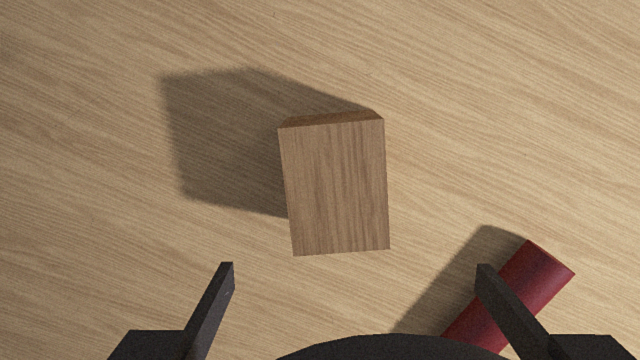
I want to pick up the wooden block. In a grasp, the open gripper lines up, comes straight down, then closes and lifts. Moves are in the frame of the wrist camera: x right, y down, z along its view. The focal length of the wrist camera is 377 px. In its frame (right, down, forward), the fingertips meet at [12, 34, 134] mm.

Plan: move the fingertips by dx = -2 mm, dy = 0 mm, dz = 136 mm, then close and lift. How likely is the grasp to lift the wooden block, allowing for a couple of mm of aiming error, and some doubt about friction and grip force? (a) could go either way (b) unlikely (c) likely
c
